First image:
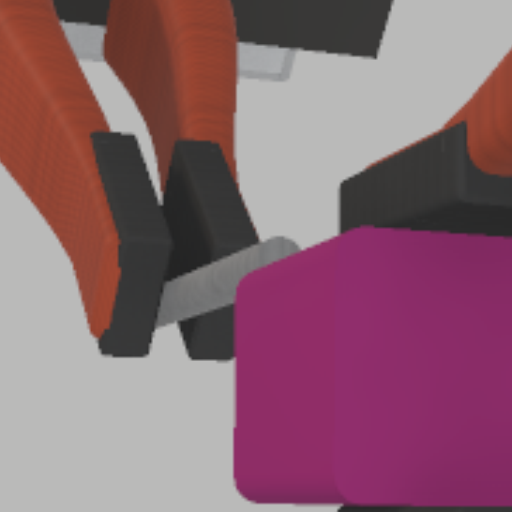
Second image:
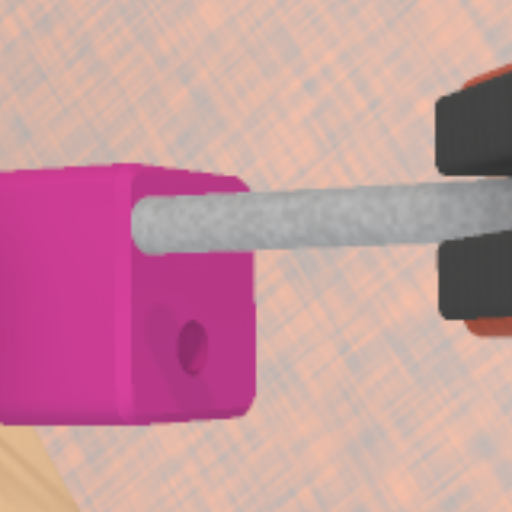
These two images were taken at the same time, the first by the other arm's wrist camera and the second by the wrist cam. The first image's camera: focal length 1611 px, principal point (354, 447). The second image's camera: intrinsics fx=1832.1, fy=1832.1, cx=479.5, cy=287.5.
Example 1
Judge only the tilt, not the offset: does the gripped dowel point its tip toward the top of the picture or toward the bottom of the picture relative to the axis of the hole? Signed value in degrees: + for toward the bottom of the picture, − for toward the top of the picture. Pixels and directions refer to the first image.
+1
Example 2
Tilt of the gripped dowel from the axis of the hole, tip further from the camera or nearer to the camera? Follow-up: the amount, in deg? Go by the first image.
0 degrees
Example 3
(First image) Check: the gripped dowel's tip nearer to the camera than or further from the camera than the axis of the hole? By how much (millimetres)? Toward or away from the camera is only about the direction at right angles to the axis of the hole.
7 mm nearer
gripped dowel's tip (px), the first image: (280, 261)
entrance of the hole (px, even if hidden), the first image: (394, 385)
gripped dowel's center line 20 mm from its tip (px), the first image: (225, 282)
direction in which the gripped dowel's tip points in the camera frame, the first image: [0.36, -0.01, -0.93]
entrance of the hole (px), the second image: (193, 347)
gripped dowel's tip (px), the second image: (148, 225)
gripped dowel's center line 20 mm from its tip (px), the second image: (333, 217)
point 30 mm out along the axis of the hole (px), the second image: (462, 344)
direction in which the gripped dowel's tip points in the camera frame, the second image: [-0.89, 0.02, 0.45]
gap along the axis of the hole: 4 mm
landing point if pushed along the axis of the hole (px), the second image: (112, 227)
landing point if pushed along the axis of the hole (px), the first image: (293, 255)
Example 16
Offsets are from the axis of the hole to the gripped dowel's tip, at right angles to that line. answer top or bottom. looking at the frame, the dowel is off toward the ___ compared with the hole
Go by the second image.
top
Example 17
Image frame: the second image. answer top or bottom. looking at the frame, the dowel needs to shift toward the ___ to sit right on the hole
bottom
